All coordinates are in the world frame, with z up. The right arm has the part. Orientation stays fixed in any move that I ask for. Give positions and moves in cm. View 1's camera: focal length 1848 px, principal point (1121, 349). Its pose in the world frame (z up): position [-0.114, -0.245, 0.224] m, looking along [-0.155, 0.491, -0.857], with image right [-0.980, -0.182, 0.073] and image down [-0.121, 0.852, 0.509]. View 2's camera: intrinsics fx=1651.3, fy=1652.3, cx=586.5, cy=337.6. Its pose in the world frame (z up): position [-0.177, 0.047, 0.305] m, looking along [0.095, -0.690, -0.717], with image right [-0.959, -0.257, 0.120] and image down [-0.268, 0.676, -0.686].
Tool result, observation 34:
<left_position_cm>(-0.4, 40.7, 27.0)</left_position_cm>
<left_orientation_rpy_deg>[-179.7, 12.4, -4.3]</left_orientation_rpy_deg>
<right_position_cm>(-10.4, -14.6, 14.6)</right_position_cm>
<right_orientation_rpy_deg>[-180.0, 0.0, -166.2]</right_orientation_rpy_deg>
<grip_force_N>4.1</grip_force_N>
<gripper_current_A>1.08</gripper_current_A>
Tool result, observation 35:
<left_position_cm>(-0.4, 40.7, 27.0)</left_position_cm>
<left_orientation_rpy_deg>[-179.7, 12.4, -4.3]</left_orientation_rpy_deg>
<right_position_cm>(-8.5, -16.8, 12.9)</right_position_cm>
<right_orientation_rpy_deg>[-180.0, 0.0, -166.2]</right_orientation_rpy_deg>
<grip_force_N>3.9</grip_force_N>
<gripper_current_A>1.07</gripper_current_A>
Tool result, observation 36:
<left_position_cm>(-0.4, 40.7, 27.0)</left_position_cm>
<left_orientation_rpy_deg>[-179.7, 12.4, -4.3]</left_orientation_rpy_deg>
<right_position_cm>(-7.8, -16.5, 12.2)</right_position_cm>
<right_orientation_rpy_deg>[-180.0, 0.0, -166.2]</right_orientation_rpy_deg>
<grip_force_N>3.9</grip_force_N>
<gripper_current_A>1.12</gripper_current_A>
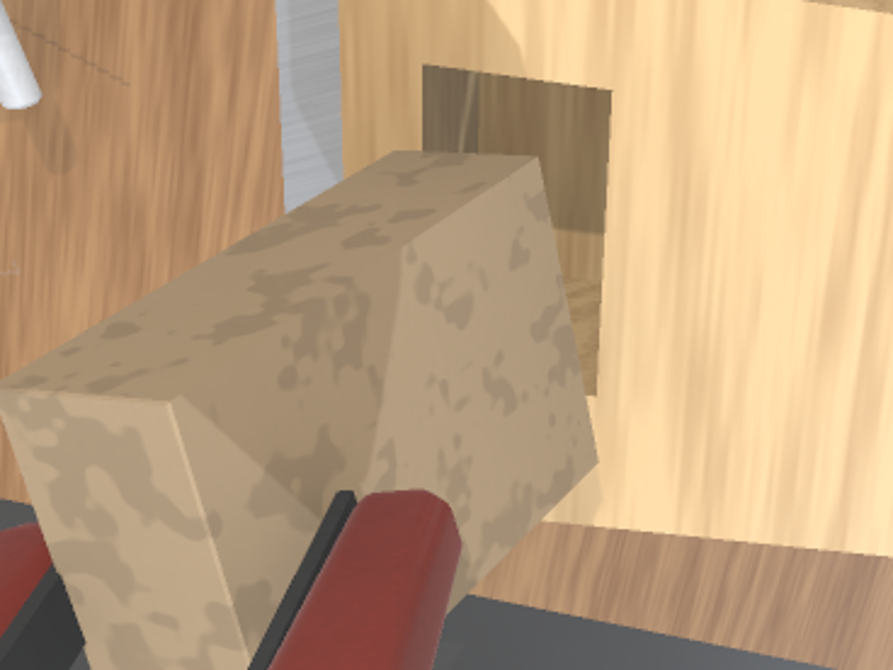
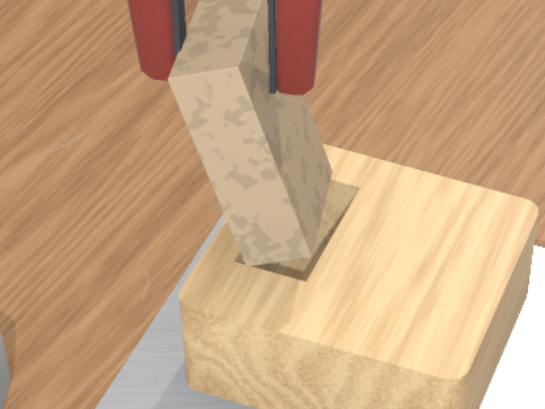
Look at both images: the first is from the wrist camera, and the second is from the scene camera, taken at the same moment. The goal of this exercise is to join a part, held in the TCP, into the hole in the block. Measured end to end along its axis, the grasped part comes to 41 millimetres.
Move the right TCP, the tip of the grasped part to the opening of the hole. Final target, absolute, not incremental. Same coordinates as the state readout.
(-7.8, -16.9, 11.7)
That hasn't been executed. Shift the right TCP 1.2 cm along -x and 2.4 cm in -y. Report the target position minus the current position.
(-1.2, -2.4, 0.0)
